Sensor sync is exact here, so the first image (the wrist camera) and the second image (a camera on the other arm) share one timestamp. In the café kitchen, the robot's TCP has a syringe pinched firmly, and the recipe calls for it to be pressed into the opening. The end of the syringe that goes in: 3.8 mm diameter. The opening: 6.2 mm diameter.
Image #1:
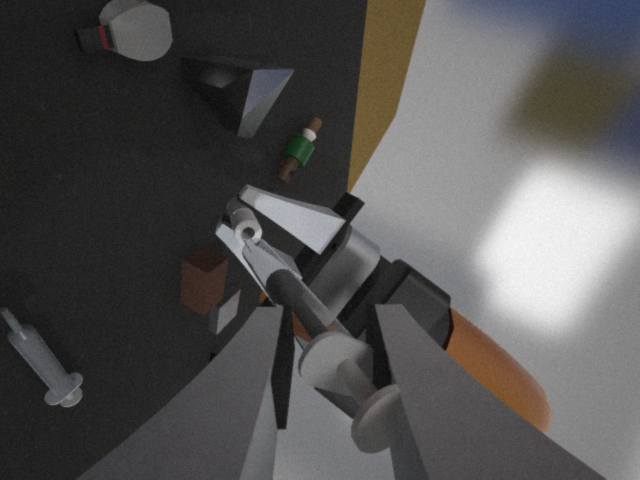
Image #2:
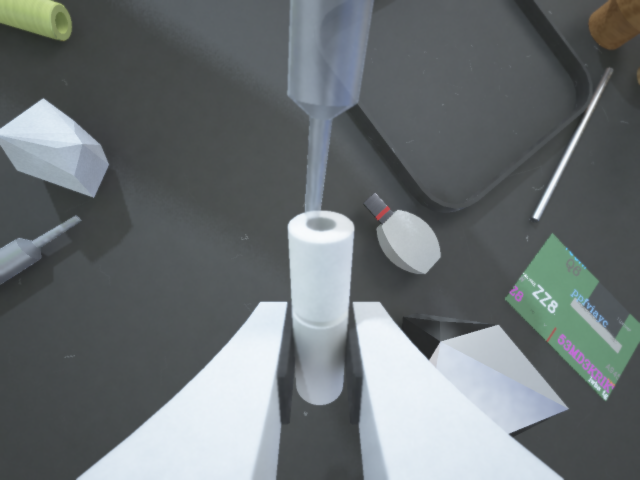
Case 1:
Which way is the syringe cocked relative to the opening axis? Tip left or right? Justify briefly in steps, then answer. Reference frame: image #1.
Tip at [243, 235]
50 mm back along its center line: [277, 279]
If it were straight, that would be at [260, 284]
The difference has a component of 17.6 px right
At about 3.03 px/mm, that's 17.6 / 3.03 = 5.8 mm
Its tail end leans asin(5.8 / 50) = 7° that way, so its tip points left
=> left
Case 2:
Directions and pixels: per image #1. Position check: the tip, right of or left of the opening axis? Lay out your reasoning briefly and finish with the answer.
Tip at [243, 235], opening at [248, 233]
Gap along the axis ≈ 1.1 mm
Pushed straight in, it lands at [243, 234]
Its miss has a component of 5.3 px left
Scale that way ≈ 2.15 px/mm
Offset = 5.3 / 2.15 = 2.5 mm
=> left
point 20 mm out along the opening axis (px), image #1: [254, 248]
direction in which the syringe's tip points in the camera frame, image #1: [-0.43, -0.31, 0.84]
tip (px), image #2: [312, 214]
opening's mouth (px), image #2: [321, 224]
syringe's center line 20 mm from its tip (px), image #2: [321, 110]
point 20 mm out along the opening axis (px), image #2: [322, 116]
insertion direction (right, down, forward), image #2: [-0.01, 0.86, 0.51]
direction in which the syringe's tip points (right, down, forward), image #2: [-0.09, 0.81, 0.58]
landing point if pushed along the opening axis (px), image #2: [312, 220]
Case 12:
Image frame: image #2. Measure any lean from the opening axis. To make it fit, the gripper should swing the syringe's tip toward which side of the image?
Right
